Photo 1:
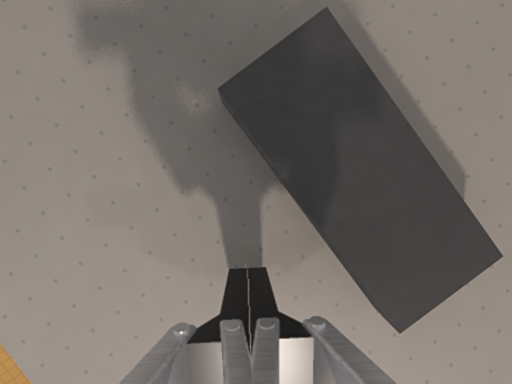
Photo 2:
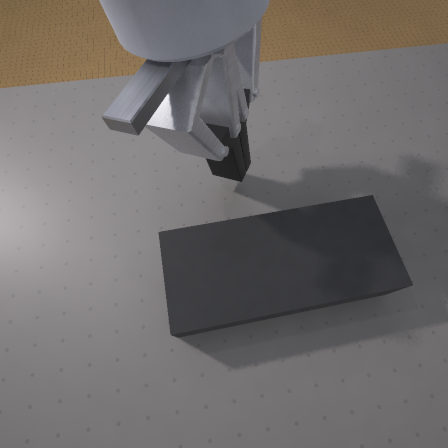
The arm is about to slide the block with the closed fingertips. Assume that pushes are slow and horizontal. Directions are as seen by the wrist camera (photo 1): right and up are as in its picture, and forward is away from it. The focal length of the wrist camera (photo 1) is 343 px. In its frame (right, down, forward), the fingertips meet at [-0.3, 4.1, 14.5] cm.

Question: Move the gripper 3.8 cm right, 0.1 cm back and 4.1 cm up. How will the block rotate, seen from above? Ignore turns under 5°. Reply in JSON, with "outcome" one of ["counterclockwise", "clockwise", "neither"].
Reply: {"outcome": "neither"}

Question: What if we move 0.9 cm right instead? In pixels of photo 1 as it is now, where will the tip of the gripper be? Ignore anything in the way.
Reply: [270, 289]

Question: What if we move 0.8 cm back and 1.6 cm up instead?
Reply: [247, 255]

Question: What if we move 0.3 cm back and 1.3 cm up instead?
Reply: [248, 258]

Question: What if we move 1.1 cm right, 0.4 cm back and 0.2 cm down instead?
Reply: [274, 297]
